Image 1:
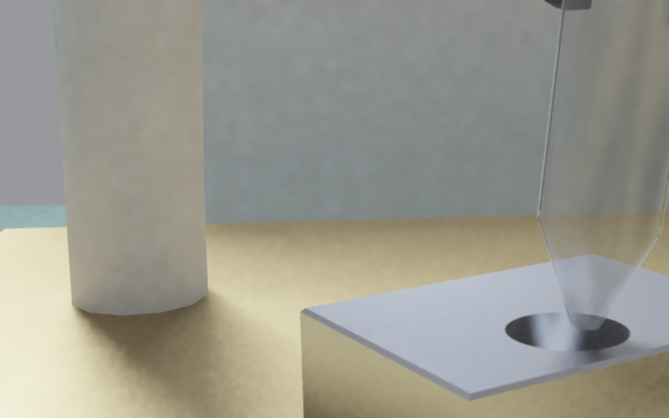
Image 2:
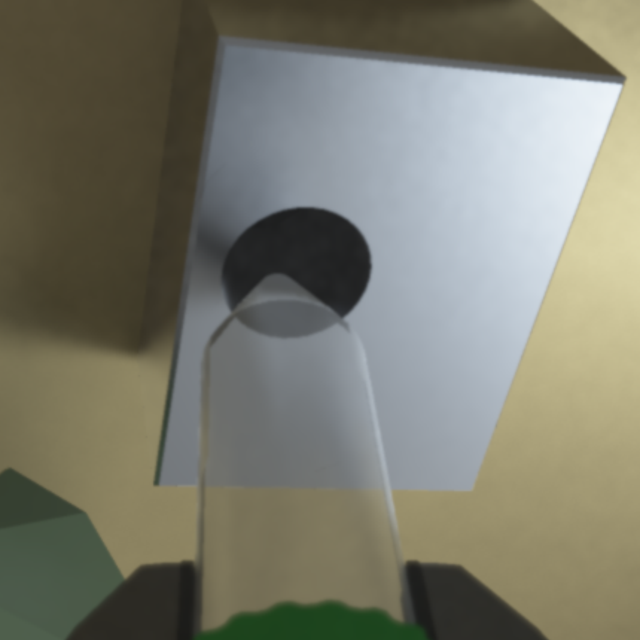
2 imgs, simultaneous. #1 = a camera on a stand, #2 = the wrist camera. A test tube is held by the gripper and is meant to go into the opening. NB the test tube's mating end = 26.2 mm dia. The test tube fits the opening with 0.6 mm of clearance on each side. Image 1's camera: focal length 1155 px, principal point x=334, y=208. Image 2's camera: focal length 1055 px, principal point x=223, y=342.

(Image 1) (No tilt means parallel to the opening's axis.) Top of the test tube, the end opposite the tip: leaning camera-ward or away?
Camera-ward
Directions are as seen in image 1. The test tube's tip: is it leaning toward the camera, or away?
away
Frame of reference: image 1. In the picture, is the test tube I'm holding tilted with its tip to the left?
Yes
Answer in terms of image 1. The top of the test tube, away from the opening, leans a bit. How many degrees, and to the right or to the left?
6° to the right
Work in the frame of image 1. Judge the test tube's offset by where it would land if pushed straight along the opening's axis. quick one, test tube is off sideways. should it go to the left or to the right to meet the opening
to the left
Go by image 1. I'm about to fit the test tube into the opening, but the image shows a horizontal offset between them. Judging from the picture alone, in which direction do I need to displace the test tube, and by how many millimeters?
Left, 3.9 mm.
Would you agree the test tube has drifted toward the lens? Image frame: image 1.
Yes
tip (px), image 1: x=585, y=323
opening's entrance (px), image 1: x=567, y=330
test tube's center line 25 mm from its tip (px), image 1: x=599, y=216
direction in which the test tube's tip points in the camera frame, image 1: [-0.06, 0.95, 0.31]
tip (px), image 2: x=276, y=289
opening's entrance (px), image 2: x=296, y=275
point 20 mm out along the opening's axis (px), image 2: x=320, y=338
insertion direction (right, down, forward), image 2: [-0.14, -0.57, 0.81]
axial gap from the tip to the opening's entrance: 2.3 mm
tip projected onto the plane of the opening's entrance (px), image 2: x=274, y=282
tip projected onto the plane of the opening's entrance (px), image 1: x=584, y=333
